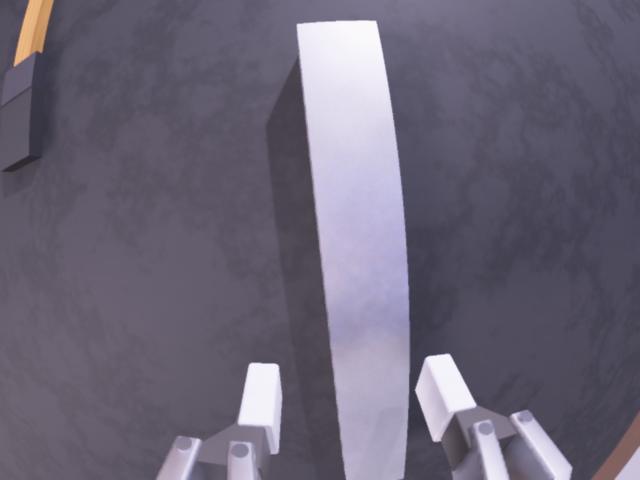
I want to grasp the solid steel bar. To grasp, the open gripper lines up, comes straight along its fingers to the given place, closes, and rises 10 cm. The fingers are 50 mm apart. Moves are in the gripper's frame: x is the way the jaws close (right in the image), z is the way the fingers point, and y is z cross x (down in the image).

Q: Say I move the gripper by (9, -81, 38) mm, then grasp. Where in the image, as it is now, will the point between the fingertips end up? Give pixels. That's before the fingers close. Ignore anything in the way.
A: (375, 127)

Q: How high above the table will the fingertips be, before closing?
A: 29 mm

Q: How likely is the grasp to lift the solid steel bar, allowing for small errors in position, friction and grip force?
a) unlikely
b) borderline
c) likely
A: a

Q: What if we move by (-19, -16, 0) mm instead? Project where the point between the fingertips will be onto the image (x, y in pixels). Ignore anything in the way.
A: (295, 350)

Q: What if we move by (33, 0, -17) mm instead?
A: (456, 407)

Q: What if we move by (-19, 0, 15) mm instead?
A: (297, 353)

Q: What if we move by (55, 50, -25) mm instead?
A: (470, 473)
